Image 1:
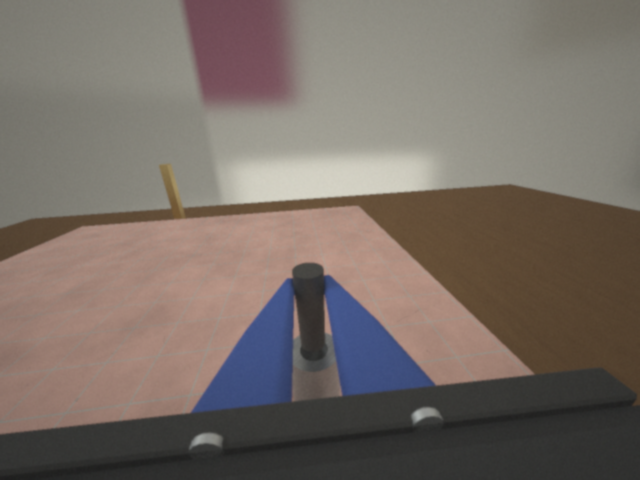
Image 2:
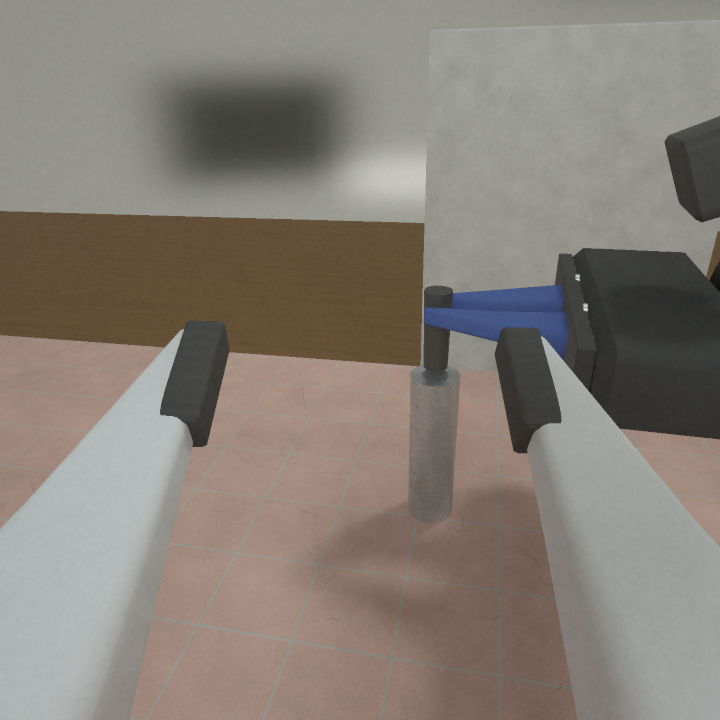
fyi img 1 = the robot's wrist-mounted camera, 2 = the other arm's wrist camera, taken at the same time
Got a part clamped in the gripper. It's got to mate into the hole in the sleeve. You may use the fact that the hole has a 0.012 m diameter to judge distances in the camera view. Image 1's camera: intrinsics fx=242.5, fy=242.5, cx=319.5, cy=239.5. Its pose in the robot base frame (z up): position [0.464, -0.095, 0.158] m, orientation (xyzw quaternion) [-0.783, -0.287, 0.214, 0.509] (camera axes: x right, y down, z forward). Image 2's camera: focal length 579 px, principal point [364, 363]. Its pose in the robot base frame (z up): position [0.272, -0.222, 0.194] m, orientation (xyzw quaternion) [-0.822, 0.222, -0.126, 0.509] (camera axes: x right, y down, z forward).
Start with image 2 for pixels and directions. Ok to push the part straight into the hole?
Yes. It's lined up and straight, so guide it straight in.
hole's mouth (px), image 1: [313, 349]
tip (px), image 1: [313, 341]
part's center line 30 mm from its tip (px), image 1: [308, 280]
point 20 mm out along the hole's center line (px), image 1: [311, 311]
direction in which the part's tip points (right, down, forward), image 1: [0.04, 0.92, 0.39]
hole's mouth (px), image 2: [435, 374]
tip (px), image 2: [435, 366]
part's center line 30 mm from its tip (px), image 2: [438, 300]
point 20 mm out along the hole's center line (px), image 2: [437, 332]
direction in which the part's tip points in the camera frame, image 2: [0.02, 0.89, 0.45]
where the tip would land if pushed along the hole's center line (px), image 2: [435, 374]
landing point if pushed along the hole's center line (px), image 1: [313, 349]
